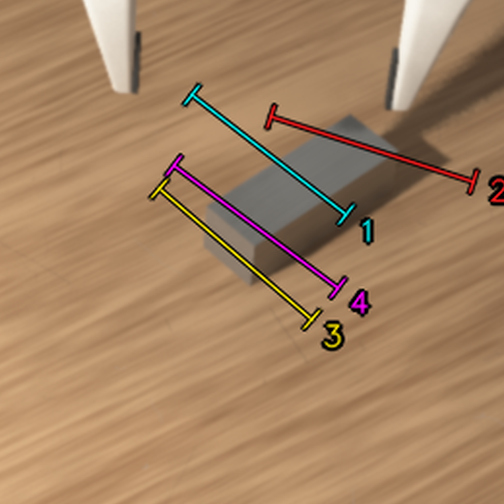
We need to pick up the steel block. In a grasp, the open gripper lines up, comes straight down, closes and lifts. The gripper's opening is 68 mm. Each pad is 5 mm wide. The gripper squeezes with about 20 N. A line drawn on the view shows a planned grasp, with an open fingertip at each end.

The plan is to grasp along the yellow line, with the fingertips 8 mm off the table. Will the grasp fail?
No
